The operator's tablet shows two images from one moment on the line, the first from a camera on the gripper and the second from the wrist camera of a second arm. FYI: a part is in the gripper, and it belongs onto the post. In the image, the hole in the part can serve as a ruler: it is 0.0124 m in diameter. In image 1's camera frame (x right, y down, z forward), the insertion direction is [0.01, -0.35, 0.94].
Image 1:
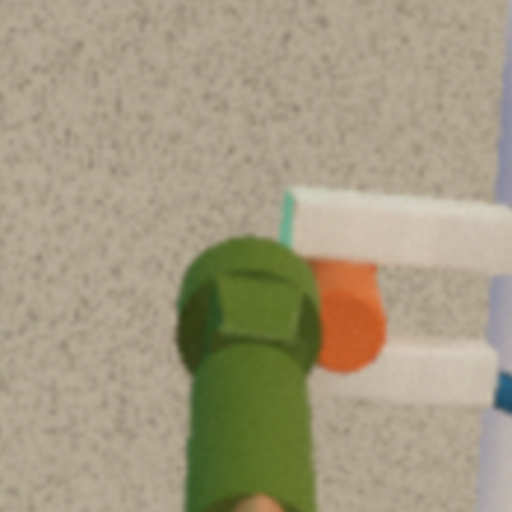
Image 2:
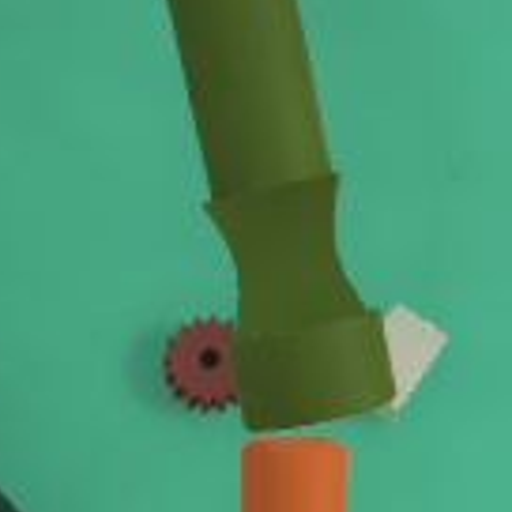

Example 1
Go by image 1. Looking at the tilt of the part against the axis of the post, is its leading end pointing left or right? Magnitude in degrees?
1° left
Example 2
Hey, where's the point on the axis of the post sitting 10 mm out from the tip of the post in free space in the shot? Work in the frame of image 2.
[295, 350]
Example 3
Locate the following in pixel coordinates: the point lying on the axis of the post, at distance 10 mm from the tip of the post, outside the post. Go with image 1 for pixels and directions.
[346, 349]
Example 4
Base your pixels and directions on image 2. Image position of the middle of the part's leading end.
[321, 413]
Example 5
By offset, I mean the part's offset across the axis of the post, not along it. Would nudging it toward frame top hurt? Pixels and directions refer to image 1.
Yes
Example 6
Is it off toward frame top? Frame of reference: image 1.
Yes
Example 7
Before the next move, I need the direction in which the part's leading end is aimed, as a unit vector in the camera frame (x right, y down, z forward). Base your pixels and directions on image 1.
[-0.02, -0.56, 0.83]
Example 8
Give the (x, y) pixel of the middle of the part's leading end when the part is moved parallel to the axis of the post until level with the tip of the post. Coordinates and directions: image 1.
[249, 298]
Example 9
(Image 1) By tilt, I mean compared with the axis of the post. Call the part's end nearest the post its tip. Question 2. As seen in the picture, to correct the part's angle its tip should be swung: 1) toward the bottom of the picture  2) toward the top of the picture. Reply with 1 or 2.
1
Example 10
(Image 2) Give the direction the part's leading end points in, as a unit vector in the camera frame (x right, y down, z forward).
[0.21, 0.95, 0.22]
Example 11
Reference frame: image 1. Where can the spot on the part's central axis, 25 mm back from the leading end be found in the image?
[249, 388]
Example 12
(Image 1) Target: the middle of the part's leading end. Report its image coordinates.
[249, 301]
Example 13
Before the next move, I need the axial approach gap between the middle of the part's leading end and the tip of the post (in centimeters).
0.2
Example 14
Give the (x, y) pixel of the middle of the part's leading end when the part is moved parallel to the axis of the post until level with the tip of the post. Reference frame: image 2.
[320, 431]
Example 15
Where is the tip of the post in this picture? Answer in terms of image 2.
[294, 439]
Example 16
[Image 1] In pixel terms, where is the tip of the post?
[343, 332]
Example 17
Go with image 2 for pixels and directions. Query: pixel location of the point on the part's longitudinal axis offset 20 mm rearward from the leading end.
[285, 250]
